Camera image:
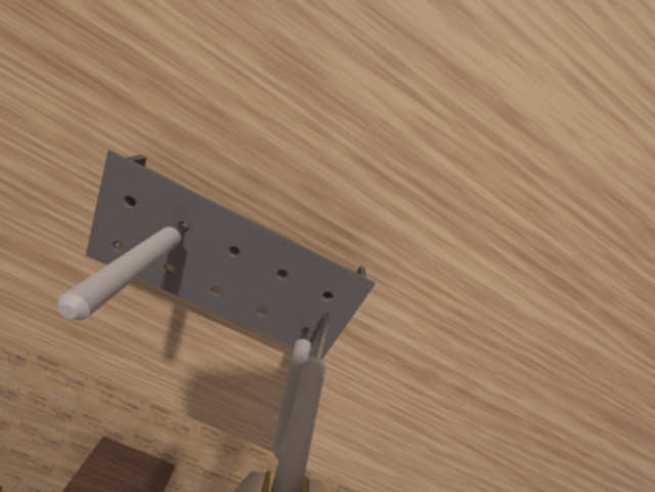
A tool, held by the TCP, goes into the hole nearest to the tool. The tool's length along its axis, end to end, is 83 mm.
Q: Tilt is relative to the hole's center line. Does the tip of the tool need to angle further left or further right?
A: Further left
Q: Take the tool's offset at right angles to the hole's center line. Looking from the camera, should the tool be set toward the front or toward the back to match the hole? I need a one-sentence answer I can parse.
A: It should be set toward the front.
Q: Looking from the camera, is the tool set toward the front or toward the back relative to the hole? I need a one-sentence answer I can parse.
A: It is set toward the back.
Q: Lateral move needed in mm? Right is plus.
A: -0.9 mm
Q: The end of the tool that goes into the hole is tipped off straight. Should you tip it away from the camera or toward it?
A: away
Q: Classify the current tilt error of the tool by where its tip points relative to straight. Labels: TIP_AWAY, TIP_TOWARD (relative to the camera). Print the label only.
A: TIP_TOWARD
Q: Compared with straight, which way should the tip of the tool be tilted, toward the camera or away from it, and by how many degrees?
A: Away from the camera, 8°
